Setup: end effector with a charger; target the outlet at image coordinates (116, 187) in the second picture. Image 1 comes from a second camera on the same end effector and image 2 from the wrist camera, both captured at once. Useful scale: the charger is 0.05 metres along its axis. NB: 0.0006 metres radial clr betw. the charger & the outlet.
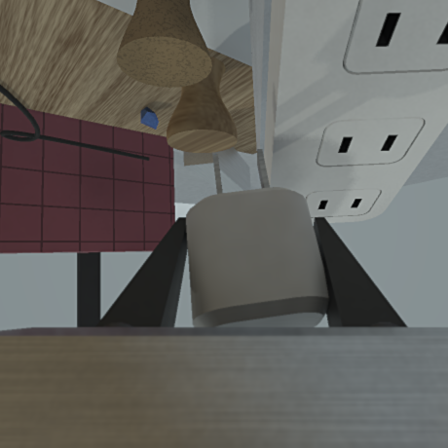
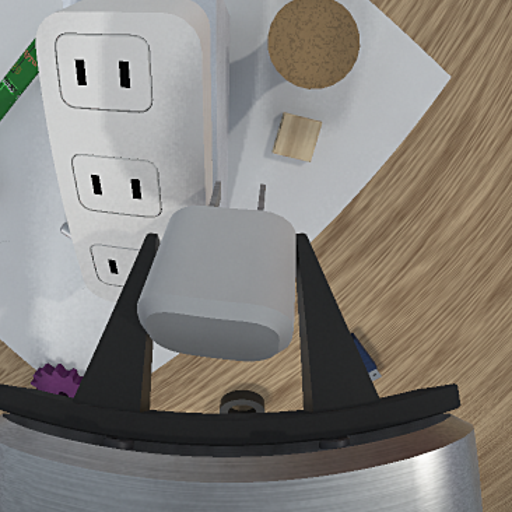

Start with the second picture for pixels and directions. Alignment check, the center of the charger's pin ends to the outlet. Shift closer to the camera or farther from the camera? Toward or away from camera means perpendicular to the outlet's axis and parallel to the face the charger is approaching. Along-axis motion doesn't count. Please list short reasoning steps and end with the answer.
The second picture: tip at [240, 190], outlet at [116, 187]
The first picture: tip at [237, 157], outlet at [367, 144]
Let g be the gap along the axis, d the offset away from the second picture's camera, and s the offset to the right in the second picture
s ≈ 35.5 mm
In the second picture it looks -14.3 mm out along the axis: 0.65 g + 0.75 d - 0.16 s = -14.3
In the first picture it looks -6.0 mm out along the axis: 0.83 g - 0.44 d - 0.34 s = -6.0
Solving: g = 0.8 mm, d = -12.2 mm
Answer: farther
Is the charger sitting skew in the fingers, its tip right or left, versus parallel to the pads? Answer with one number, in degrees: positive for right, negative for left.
8
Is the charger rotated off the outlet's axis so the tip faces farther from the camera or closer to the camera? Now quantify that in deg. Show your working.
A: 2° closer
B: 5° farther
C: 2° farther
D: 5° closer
If it were straight, the charger would be seen about 36° from end-on
It's seen about 41° from end-on
Its rear end leans 41 - 36 = 5° farther from the camera, so its tip points closer to the camera
Answer: D
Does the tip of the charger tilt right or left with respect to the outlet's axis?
right
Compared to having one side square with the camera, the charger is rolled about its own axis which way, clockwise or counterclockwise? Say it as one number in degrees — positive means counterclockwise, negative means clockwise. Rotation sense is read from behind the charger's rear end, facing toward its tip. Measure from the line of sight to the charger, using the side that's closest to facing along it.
7
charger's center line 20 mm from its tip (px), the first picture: [246, 216]
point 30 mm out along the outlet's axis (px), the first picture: [388, 240]
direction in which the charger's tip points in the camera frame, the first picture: [-0.14, -0.86, 0.49]
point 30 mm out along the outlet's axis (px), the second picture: [83, 253]
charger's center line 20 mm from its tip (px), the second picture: [231, 239]
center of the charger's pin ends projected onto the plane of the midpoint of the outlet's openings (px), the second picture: [240, 188]
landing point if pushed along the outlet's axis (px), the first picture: [237, 155]
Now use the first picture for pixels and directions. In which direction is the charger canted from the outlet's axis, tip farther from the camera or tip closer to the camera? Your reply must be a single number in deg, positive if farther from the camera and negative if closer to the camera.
3
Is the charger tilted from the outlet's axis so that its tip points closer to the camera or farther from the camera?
farther
